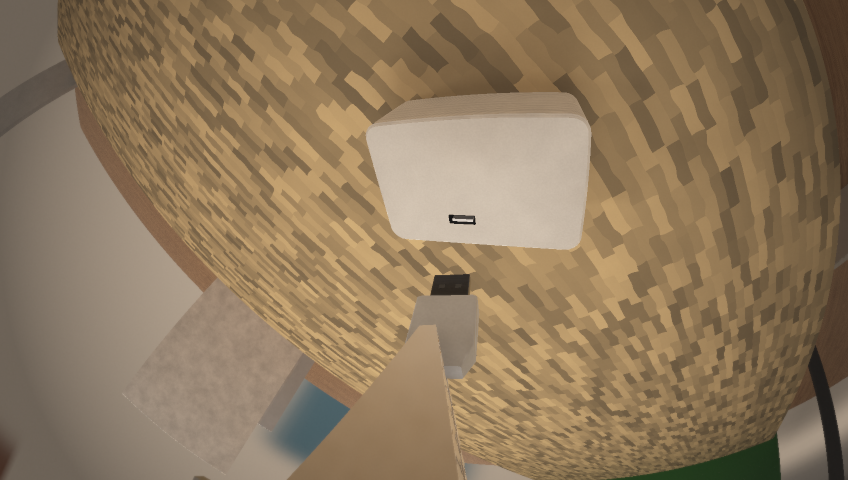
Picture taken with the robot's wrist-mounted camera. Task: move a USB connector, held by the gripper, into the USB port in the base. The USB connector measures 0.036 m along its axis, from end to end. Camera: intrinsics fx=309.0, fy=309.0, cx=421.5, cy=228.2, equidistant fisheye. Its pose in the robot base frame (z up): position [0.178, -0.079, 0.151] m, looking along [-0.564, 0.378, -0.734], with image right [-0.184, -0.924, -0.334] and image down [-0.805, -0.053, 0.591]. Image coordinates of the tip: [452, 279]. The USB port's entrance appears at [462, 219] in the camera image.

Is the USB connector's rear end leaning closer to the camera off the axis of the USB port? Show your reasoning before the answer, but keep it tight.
Tip at [452, 279]
20 mm back along its center line: [445, 325]
If it were straight, that would be at [434, 326]
The difference has a component of 4.0 px closer to the camera
At about 1.81 px/mm, that's 4.0 / 1.81 = 2.2 mm
Its rear end leans asin(2.2 / 20) = 6° that way, so its tip points farther from the camera
Answer: Yes

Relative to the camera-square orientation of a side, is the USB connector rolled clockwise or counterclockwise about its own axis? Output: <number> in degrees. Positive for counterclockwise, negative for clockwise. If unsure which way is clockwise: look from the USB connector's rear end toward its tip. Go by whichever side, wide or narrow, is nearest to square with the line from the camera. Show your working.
Across its tip, its midline runs from [435, 279] to [470, 278]
Square to the camera, that would run from [435, 276] to [470, 281]
So it's rolled about 14° counterclockwise
Answer: +14

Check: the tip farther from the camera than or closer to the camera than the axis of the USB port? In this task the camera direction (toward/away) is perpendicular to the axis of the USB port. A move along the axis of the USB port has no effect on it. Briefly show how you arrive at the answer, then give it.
Tip at [452, 279], USB port at [462, 219]
Gap along the axis ≈ 41.9 mm
Pushed straight in, it lands at [477, 210]
Its miss has a component of 13.9 px closer to the camera
Scale that way ≈ 1.8 px/mm
Offset = 13.9 / 1.8 = 7.7 mm
Answer: Closer

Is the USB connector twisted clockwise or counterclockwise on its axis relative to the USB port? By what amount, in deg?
1° counterclockwise

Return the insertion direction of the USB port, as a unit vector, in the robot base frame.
[0.00, 0.00, -1.00]

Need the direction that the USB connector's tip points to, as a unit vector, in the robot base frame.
[-0.05, 0.17, -0.98]

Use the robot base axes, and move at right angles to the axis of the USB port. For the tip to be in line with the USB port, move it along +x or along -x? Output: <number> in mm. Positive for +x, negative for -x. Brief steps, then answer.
Move right ≈ -5.1 mm, along [-0.39, -0.92, 0.00]
Move farther from the camera ≈ 7.7 mm, along [-0.92, 0.39, 0.00]
x: -5.1 × -0.39 + 7.7 × -0.92 = -5.1 mm
Answer: -5.1
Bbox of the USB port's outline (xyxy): [448, 214, 475, 224]
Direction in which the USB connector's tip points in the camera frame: [0.18, -0.55, 0.81]
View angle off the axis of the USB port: 38°
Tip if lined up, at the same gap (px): [433, 286]
